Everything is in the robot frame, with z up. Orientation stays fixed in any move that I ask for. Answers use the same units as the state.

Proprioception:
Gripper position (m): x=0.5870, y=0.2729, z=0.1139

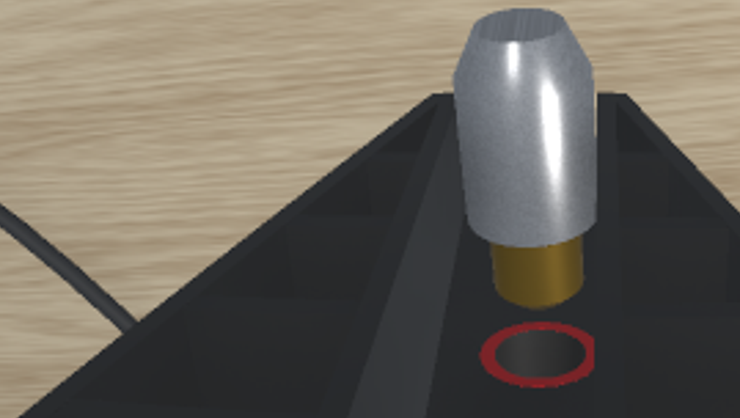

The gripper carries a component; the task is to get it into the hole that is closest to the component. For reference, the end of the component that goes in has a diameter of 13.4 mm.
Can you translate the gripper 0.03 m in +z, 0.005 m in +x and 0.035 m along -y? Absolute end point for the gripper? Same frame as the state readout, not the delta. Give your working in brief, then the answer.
Now at x=0.5870, y=0.2729, z=0.1139
Move by x=0.0050, y=-0.0350, z=0.0300
x: 0.5870 + 0.0050 = 0.5920
y: 0.2729 - 0.0350 = 0.2379
z: 0.1139 + 0.0300 = 0.1439
Answer: x=0.5920, y=0.2379, z=0.1439
